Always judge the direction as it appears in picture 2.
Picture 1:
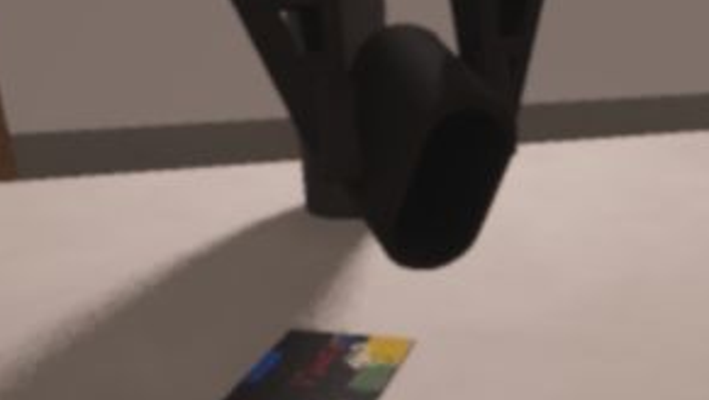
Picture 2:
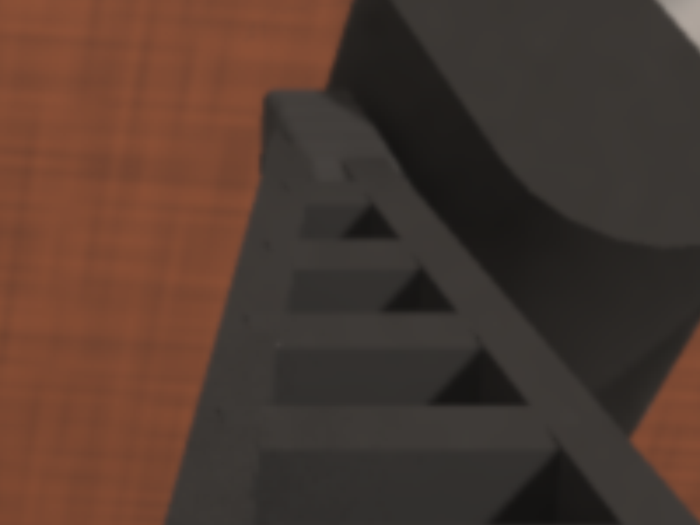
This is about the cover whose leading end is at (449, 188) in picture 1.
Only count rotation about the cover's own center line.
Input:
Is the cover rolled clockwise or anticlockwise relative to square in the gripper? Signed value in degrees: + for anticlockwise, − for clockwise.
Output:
+16
